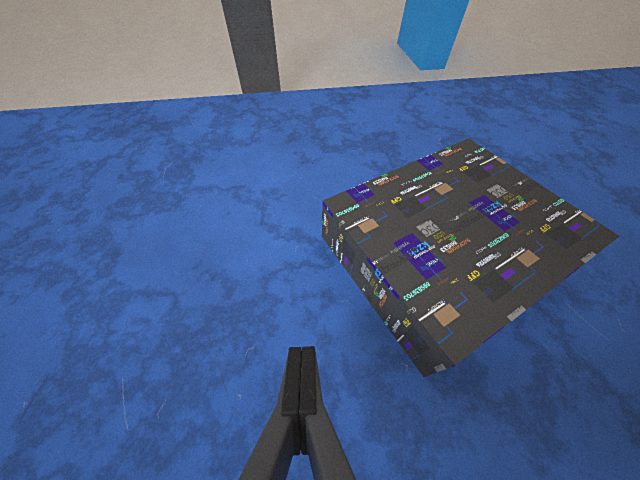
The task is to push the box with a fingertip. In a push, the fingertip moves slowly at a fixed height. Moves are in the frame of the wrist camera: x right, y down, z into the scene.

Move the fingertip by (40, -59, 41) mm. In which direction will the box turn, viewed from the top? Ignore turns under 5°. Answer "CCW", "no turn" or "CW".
CW
